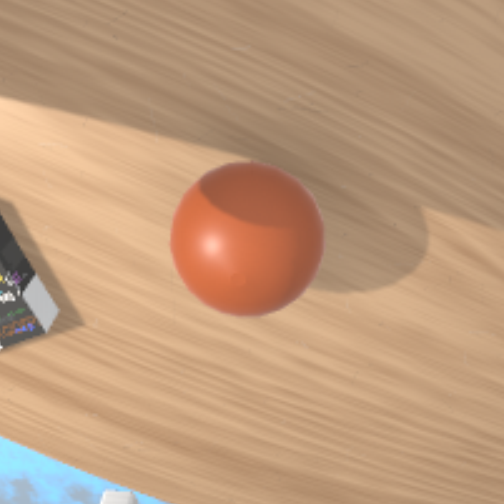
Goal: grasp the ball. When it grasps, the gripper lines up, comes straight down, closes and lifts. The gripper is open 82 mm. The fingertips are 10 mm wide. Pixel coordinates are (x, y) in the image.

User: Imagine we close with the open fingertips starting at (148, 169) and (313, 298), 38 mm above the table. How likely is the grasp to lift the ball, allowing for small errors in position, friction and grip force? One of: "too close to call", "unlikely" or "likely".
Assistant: likely
